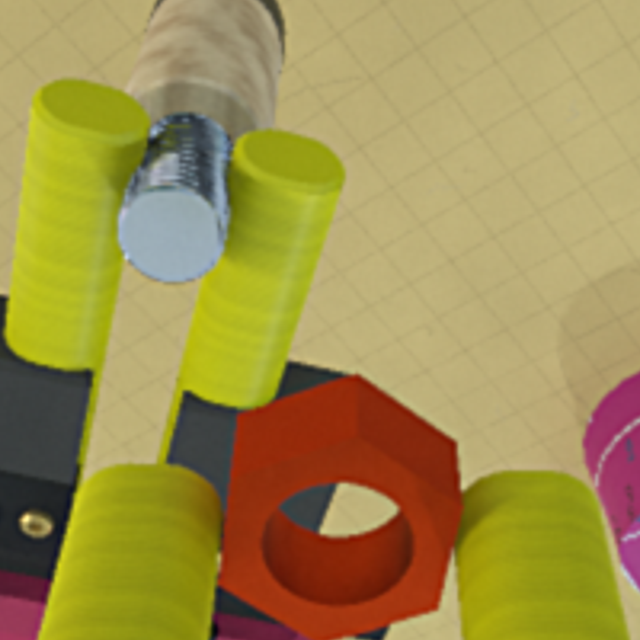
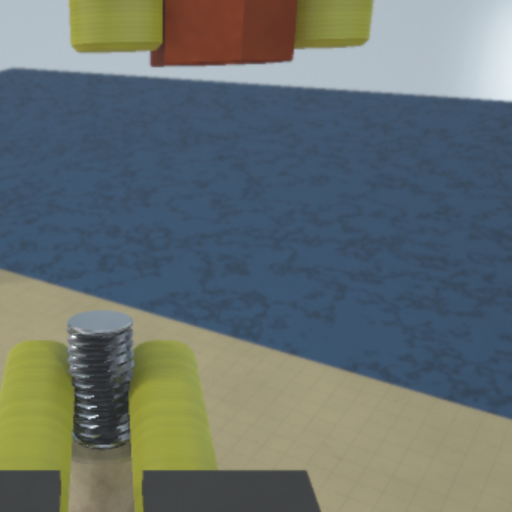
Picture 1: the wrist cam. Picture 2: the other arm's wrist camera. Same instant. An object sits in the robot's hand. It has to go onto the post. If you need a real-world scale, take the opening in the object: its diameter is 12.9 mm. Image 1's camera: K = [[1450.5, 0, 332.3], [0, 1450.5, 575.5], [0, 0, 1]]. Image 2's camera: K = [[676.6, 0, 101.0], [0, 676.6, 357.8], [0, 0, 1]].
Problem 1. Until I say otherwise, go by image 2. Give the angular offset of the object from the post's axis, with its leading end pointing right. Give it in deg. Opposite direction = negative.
0
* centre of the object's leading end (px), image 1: (339, 478)
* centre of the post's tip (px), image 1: (170, 236)
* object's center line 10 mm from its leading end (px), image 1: (337, 545)
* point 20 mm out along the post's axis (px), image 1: (149, 323)
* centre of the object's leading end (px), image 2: (218, 64)
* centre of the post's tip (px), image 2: (99, 319)
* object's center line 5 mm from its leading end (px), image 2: (219, 28)
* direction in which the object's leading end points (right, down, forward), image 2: [0.03, 0.93, 0.38]
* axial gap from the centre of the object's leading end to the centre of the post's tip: 40.4 mm
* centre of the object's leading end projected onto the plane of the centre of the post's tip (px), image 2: (210, 315)
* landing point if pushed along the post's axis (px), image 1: (342, 275)
